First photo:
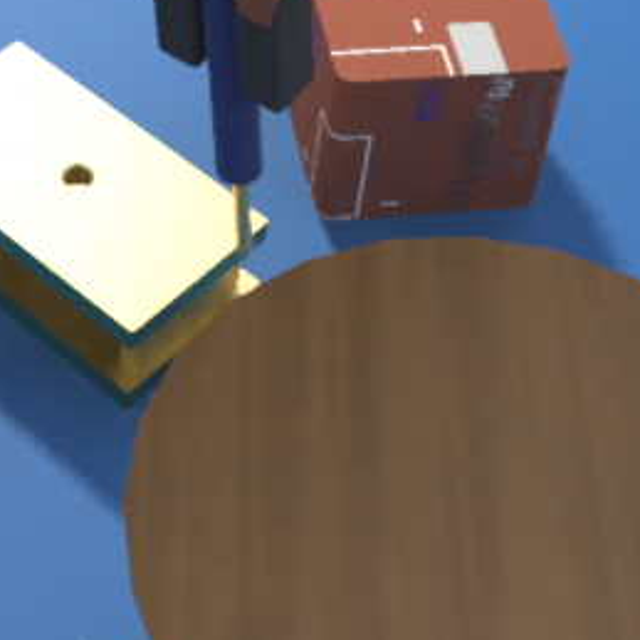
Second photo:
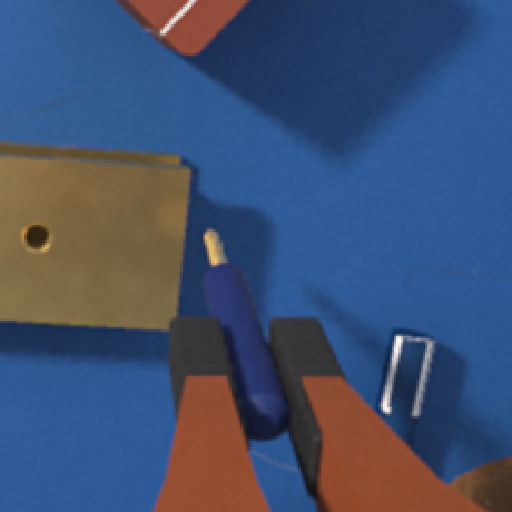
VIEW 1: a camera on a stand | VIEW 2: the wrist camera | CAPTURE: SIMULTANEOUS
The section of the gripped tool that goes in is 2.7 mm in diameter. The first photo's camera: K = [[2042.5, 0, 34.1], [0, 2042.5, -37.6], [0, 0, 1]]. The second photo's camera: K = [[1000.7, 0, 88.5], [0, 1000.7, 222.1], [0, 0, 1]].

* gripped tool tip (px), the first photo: (245,261)
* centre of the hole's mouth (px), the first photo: (77,176)
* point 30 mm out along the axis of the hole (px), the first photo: (82,52)
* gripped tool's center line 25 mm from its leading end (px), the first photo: (239,168)
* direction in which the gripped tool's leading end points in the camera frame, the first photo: [0.11, 0.68, 0.72]
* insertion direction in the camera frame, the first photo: [-0.01, 0.74, 0.67]
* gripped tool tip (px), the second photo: (209,229)
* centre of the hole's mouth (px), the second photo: (37,237)
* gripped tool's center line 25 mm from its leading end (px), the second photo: (224,281)
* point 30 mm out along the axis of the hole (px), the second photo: (33,278)
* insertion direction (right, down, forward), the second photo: [-0.03, -0.22, 0.98]
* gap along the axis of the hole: 3 mm
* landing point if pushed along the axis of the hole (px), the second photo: (207,226)
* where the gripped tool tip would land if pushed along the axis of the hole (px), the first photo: (244,272)
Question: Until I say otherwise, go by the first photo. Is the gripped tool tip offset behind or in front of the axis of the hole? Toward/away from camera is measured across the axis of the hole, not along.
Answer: in front
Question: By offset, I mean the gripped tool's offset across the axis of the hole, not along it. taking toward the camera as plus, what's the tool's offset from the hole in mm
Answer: +18 mm
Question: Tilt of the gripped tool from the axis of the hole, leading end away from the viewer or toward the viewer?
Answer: away
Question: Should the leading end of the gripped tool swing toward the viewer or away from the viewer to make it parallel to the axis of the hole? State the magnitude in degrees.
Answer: 5.2° toward
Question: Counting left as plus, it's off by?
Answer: -29 mm
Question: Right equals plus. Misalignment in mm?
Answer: 29 mm
